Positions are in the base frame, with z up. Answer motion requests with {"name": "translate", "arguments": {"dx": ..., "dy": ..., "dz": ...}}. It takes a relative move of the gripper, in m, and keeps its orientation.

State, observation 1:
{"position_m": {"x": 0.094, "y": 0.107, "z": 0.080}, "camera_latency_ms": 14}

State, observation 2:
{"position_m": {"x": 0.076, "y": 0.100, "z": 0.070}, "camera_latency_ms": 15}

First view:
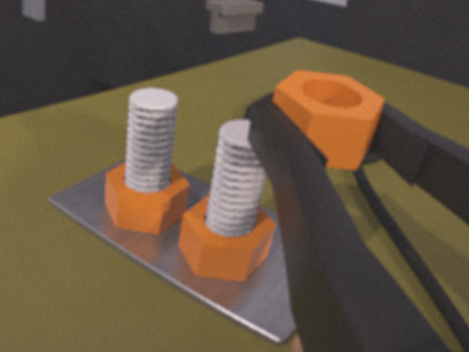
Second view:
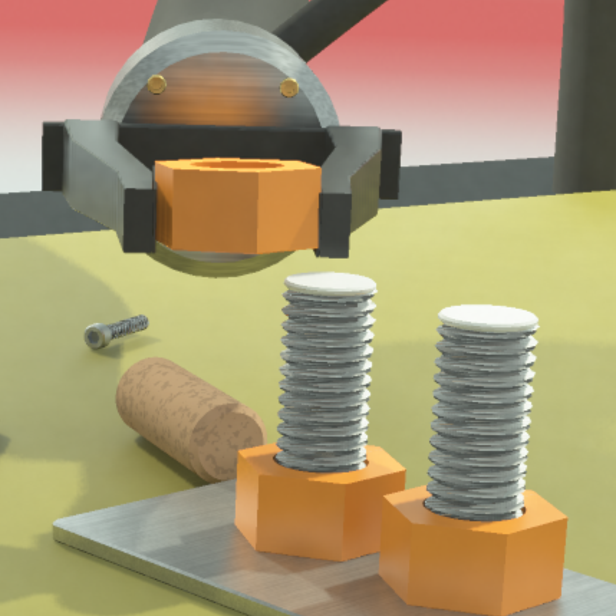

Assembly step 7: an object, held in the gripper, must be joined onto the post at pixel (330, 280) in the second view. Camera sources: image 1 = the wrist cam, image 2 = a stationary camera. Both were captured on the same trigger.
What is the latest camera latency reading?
15 ms
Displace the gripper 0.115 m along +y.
{"name": "translate", "arguments": {"dx": 0.000, "dy": 0.115, "dz": 0.000}}
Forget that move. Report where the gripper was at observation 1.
{"x": 0.094, "y": 0.107, "z": 0.080}
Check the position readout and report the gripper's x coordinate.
0.076 m
